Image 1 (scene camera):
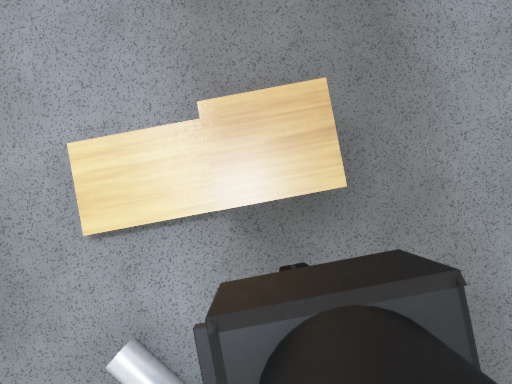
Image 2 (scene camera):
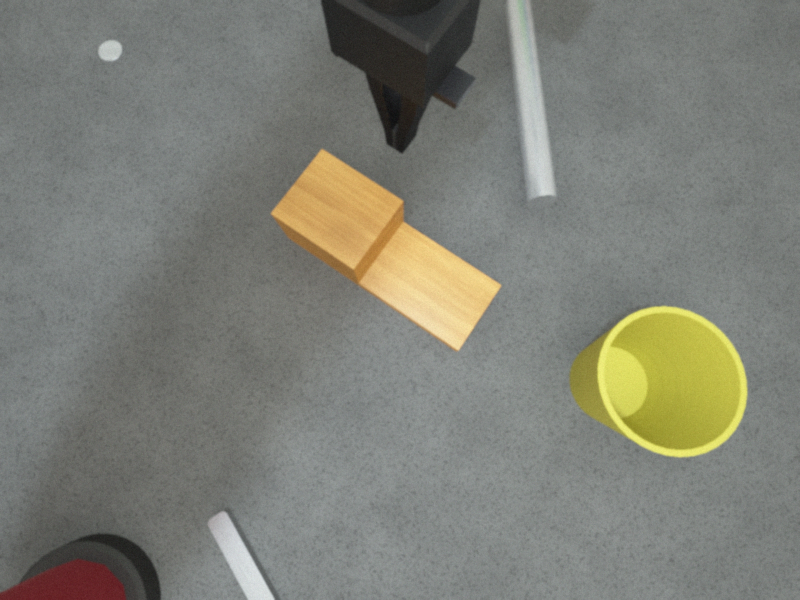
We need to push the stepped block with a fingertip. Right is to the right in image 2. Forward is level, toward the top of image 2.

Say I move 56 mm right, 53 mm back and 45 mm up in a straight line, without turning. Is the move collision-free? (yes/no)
yes
